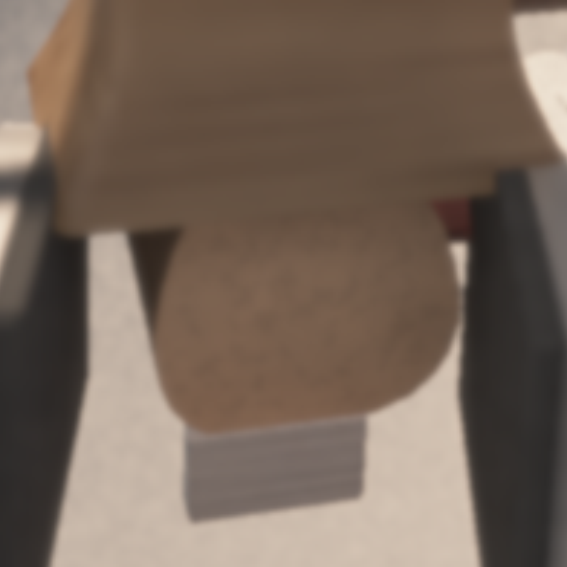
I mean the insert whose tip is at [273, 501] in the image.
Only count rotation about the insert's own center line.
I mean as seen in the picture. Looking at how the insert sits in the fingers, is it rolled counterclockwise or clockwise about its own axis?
Counterclockwise

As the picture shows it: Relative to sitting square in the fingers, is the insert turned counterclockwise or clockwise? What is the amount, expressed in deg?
14° counterclockwise

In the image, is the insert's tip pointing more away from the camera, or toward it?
Away

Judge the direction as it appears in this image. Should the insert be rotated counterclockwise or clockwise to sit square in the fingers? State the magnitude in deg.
14° clockwise
